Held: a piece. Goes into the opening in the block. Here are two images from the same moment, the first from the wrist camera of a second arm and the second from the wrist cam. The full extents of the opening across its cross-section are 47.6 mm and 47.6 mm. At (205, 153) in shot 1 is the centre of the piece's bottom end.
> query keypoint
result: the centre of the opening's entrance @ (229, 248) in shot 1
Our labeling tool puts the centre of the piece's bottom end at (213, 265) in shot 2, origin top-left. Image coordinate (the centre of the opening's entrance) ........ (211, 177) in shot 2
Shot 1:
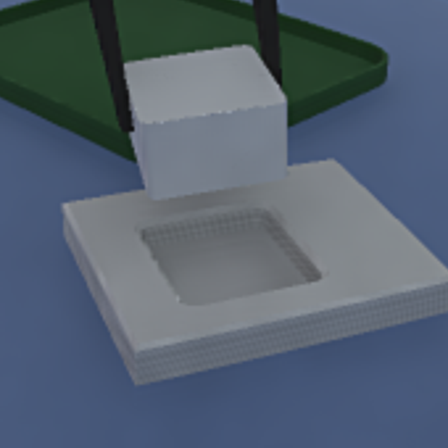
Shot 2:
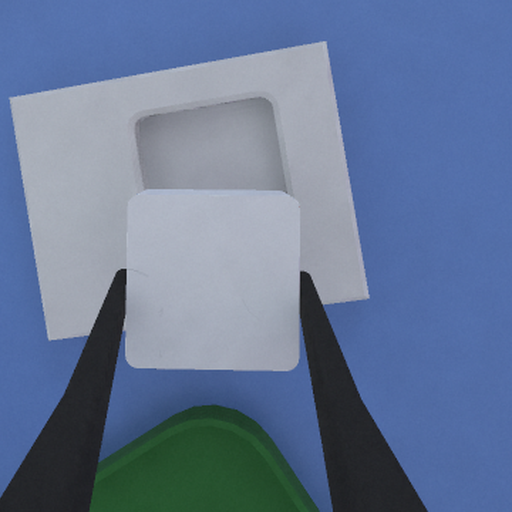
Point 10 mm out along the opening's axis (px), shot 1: (230, 222)
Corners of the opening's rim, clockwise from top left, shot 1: (137, 224), (264, 201), (327, 275), (186, 304)
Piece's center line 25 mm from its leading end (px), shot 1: (200, 87)
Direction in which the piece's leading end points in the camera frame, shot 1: [0.12, 0.76, 0.64]
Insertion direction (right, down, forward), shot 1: [0.02, 0.80, 0.60]
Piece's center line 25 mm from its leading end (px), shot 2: (212, 280)
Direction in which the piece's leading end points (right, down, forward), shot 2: [0.03, 0.04, 1.00]
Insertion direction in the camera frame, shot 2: [0.13, -0.01, 0.99]
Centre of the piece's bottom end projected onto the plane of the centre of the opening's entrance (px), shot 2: (220, 252)
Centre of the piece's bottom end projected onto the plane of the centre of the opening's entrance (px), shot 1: (203, 210)
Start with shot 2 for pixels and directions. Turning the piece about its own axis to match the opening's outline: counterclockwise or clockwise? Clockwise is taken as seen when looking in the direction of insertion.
Counterclockwise
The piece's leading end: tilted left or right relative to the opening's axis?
Left
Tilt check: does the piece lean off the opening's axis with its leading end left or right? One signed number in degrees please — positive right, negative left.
-6
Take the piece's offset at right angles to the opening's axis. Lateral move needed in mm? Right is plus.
-3.1 mm
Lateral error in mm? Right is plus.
3.1 mm
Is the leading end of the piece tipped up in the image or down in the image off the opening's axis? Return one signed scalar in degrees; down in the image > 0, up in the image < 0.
2
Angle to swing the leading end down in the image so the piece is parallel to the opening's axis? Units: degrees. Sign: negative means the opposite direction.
-2
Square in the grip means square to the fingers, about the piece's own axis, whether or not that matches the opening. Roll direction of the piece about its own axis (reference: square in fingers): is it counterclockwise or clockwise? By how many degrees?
0°
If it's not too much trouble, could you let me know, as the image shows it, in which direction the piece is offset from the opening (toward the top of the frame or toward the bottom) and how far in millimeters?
Toward the bottom of the frame, 24.9 mm
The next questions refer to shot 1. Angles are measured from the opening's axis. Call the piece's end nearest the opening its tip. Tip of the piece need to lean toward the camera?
Yes
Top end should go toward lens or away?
away
